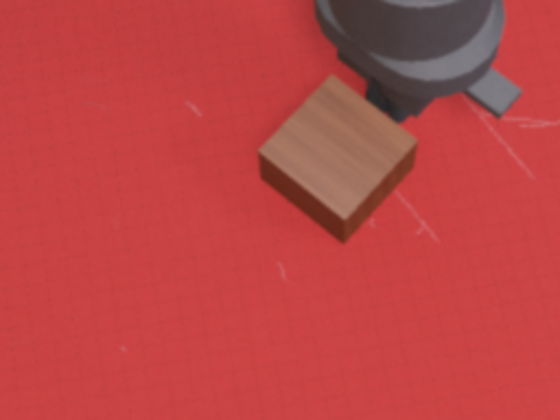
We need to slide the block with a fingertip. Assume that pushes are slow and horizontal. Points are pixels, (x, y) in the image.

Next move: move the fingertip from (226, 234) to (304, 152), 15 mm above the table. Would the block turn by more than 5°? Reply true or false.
true
